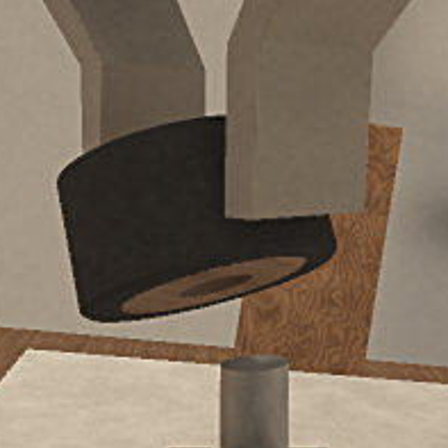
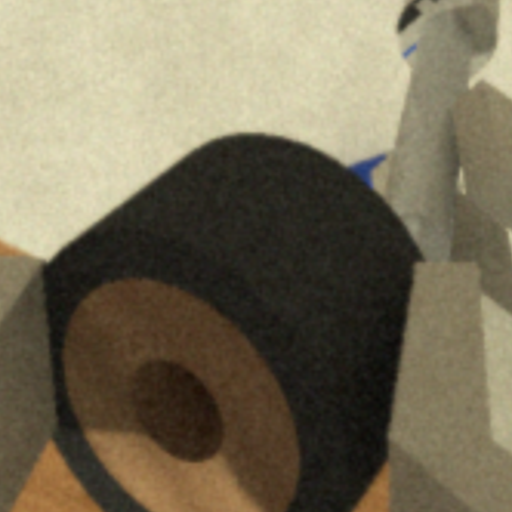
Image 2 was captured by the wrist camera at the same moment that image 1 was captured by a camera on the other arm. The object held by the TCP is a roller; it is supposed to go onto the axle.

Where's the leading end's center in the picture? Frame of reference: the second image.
[294, 287]
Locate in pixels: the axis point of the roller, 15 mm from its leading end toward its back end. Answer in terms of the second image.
[207, 378]
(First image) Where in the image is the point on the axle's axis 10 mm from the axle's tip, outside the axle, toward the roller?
[255, 289]
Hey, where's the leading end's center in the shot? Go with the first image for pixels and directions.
[216, 286]
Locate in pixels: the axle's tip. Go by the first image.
[255, 362]
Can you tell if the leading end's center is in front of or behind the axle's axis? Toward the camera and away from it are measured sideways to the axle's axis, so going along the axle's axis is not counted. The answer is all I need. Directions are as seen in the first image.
behind
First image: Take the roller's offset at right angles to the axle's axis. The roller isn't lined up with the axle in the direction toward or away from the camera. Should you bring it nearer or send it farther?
Nearer
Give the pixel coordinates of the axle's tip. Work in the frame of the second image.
[411, 249]
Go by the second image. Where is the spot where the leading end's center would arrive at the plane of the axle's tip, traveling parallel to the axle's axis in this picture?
[309, 238]
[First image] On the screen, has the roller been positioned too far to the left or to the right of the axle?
It has been positioned too far to the left.
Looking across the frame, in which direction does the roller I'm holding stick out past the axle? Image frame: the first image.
To the left.
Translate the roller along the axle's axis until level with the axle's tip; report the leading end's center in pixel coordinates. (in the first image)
[215, 347]
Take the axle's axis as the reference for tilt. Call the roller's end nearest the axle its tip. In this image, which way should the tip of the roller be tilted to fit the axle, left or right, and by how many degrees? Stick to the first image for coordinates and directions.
Left, 13 degrees
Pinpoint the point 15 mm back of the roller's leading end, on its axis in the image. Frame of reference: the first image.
[194, 190]
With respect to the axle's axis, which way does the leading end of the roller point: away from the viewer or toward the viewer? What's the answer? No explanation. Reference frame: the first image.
toward
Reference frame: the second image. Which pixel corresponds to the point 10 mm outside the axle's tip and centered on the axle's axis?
[402, 304]
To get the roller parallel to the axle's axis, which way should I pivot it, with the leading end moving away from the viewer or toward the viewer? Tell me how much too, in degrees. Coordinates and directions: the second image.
away, 6 deg
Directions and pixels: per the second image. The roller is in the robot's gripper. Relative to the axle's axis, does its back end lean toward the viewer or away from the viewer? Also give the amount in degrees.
away, 6 deg
